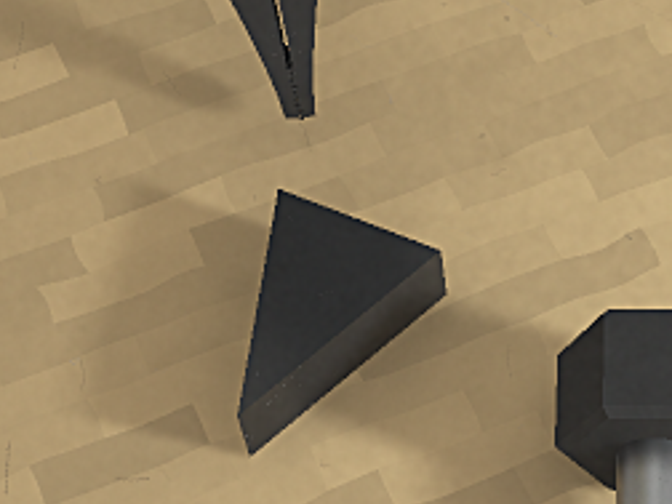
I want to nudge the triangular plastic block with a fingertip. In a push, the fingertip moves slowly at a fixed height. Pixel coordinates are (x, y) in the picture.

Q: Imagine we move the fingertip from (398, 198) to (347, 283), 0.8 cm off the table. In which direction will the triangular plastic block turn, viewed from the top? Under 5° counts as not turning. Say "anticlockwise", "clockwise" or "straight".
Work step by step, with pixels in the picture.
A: In the picture, it goes mostly down.
The center of mass is at (324, 304). Projected to the push's height, it's at (326, 314).
The push's line passes through the center of mass.
Pushing down, through the center of mass, slides it with almost no turn.
Answer: straight
